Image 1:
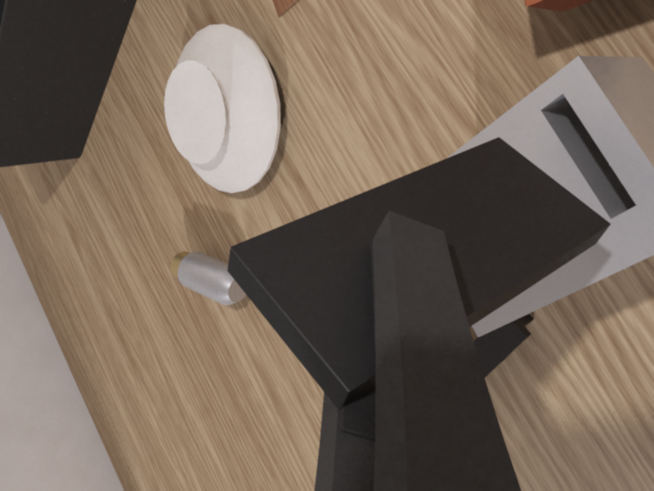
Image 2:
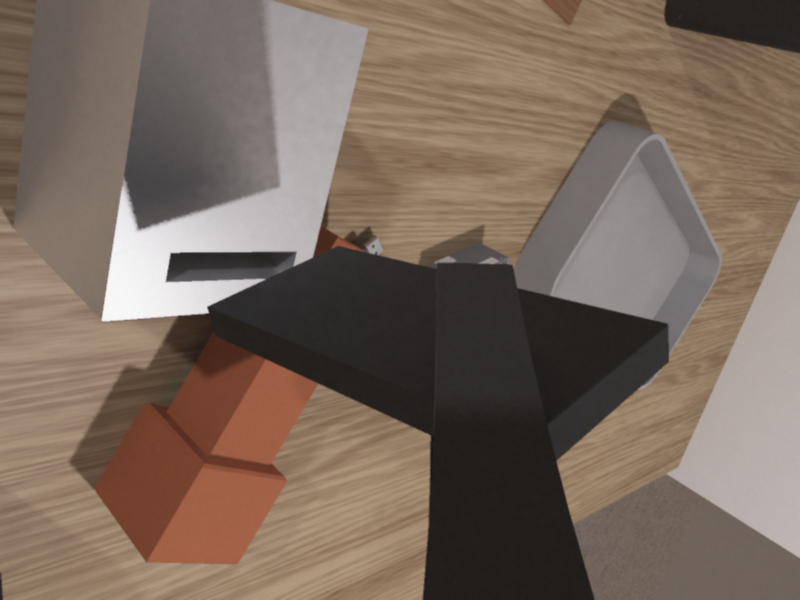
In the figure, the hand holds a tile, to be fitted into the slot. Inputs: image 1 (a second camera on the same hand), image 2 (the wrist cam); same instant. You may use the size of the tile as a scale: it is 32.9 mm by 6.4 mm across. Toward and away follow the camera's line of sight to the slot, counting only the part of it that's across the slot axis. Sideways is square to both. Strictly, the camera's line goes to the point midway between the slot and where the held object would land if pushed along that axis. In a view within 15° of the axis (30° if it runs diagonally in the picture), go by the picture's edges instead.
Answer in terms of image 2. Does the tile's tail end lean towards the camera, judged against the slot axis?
yes
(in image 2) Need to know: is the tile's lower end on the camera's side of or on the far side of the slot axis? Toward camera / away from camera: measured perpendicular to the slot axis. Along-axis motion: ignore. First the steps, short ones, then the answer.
Image 2: tip at (279, 288), slot at (235, 266)
Image 1: tip at (546, 188), slot at (586, 156)
Let g be the gap along the axis, d the offset away from image 2's camera, and s the offset downward in image 2
s ≈ -1.7 mm
In image 2 it looks 9.8 mm out along the axis: 0.64 g + 0.77 d + 0.01 s = 9.8
In image 1 it looks 4.5 mm across the axis (down is positive): -0.97 d + 0.25 s = 4.5
Solving: g = 21.4 mm, d = -5.1 mm
So: camera's side
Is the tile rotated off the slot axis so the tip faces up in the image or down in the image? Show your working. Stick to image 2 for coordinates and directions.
Tip at (279, 288)
50 mm back along its center line: (459, 348)
If it were straight, that would be at (453, 412)
The difference has a component of 54.8 px up in the image
At about 6.24 px/mm, that's 54.8 / 6.24 = 8.8 mm
Its tail end leans asin(8.8 / 50) = 10° that way, so its tip points down in the image
So: down
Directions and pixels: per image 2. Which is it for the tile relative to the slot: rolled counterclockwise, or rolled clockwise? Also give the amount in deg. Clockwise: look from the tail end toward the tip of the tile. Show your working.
Across its tip, its midline runs from (276, 273) to (283, 302)
Matched to the slot, that would run from (281, 272) to (278, 303)
So it's rolled about 21° counterclockwise
So: 21° counterclockwise
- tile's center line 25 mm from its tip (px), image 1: (478, 223)
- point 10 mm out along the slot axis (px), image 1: (571, 160)
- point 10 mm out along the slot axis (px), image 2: (259, 283)
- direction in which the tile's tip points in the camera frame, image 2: [-0.68, -0.20, 0.70]
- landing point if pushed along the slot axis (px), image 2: (225, 249)
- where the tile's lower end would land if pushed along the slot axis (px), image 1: (580, 176)
